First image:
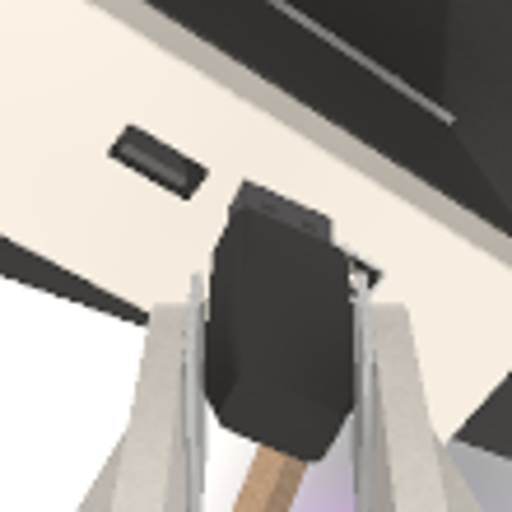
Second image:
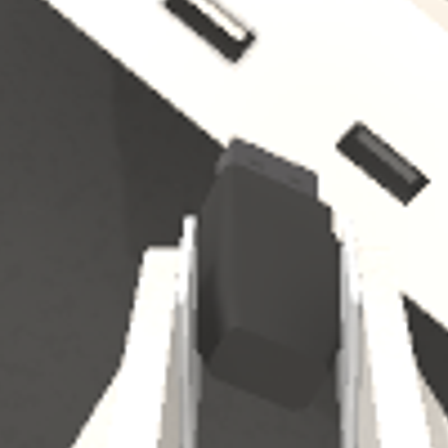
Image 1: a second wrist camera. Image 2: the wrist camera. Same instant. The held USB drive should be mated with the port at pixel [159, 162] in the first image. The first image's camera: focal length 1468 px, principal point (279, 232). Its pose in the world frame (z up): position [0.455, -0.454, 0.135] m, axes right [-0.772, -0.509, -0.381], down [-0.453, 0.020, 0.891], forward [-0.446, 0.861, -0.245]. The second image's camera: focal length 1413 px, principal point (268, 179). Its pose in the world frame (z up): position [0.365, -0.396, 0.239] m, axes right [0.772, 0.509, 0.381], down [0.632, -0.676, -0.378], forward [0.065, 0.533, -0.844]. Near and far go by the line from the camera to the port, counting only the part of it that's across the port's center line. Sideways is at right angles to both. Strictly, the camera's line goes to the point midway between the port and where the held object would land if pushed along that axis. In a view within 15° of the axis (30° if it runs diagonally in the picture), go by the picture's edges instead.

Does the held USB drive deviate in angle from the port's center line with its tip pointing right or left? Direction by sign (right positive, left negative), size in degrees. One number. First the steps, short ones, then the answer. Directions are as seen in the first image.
Tip at (280, 212)
30 mm back along its center line: (280, 333)
If it were straight, that would be at (339, 350)
The difference has a component of 49.6 px left
At about 9.65 px/mm, that's 49.6 / 9.65 = 5.1 mm
Its tail end leans asin(5.1 / 30) = 10° that way, so its tip points right
Answer: 10
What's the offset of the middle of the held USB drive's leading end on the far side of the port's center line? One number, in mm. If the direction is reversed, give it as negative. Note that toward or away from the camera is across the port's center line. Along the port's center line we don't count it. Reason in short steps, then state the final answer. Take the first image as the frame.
The first image: tip at (280, 212), port at (159, 162)
The second image: tip at (267, 167), port at (382, 163)
Let g be the gap along the axis, d the offset away from the first image's camera, and s the offset to the right in the first image
s ≈ 11.9 mm
In the first image it looks 9.9 mm out along the axis: 0.47 g + 0.88 d - 0.06 s = 9.9
In the second image it looks 5.7 mm out along the axis: 0.36 g - 0.77 d + 0.53 s = 5.7
Solving: g = 11.3 mm, d = 6.1 mm
Answer: 6.1
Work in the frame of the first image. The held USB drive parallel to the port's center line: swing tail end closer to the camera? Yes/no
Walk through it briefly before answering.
If it were straight, the held USB drive would be seen about 31° from end-on
It's seen about 24° from end-on
Its tail end leans 31 - 24 = 7° closer to the camera, so its tip points farther from the camera
Answer: no
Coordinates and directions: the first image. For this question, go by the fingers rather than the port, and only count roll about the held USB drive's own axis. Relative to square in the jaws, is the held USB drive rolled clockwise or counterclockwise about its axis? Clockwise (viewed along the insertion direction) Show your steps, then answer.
Across its tip, its midline runs from (235, 192) to (324, 232)
Square in the fingers, that would run from (230, 212) to (329, 212)
So it's rolled about 26° clockwise
Answer: clockwise
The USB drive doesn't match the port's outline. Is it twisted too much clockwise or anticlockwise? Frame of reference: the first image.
anticlockwise
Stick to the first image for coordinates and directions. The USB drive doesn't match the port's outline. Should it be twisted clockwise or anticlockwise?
clockwise
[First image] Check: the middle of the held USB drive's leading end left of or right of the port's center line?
right
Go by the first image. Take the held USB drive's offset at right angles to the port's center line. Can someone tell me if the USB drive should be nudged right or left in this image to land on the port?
It should be nudged left.
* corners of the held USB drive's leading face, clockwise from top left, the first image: (243, 177), (332, 217), (316, 247), (227, 207)
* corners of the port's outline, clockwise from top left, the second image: (357, 118), (431, 180), (406, 207), (333, 147)
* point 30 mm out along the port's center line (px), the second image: (347, 251)
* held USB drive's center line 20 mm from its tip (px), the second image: (267, 241)
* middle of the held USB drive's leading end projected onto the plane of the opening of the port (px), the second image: (285, 139)
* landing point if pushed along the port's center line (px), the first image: (262, 170)
